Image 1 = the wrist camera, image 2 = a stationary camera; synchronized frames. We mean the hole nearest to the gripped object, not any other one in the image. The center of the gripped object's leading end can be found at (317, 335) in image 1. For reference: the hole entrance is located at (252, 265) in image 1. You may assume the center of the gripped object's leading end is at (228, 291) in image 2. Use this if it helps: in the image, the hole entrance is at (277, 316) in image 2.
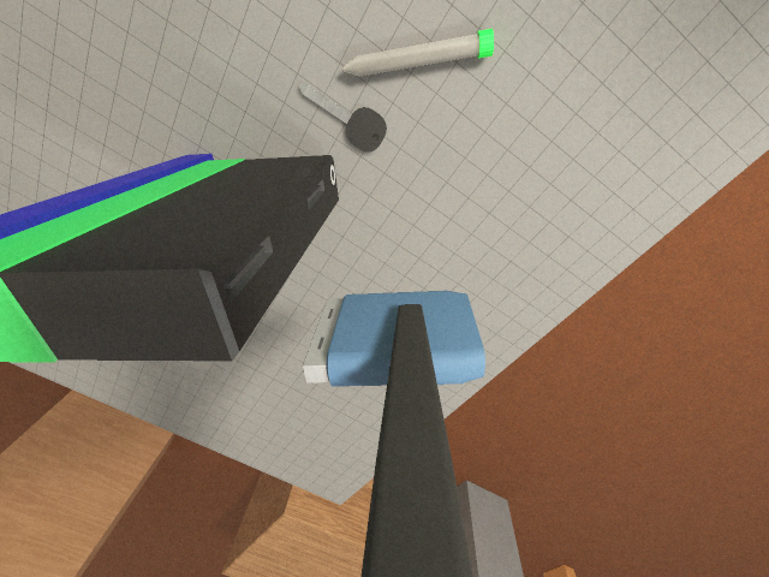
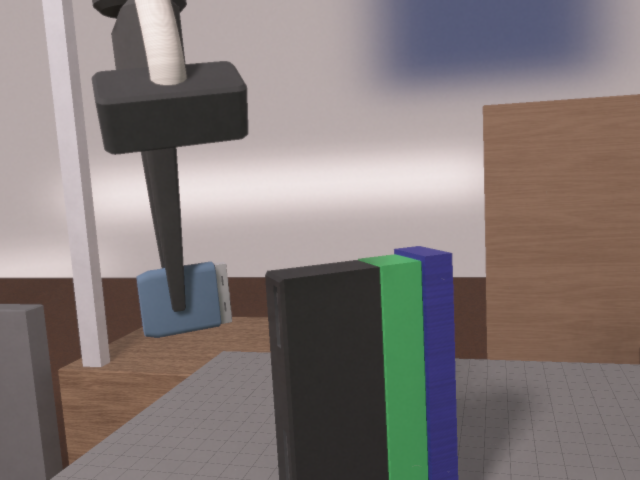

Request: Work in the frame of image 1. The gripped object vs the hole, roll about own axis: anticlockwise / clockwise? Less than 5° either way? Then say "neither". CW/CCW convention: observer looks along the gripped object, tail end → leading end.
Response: neither

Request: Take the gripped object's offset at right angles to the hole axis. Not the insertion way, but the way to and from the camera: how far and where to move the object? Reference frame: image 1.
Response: 2 mm farther from the camera

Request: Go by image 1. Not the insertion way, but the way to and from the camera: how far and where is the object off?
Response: 2 mm too close to the camera

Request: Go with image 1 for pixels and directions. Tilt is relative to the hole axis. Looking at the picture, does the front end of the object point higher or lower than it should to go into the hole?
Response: lower

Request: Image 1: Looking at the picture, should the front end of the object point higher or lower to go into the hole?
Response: higher
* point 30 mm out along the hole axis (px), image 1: (346, 263)
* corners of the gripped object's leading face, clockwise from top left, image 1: (326, 298), (329, 313), (305, 383), (301, 366)
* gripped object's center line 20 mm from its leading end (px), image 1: (384, 333)
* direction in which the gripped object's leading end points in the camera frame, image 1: [-1.00, 0.04, 0.08]
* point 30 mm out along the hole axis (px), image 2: (221, 325)
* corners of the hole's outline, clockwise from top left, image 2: (273, 285), (276, 287), (280, 348), (277, 345)
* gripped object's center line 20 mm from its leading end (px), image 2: (191, 298)
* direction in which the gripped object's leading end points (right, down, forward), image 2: [0.92, -0.13, 0.38]
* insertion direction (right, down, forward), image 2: [0.92, -0.10, 0.37]
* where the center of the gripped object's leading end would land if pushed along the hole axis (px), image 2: (266, 286)
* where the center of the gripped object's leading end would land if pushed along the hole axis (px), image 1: (248, 335)
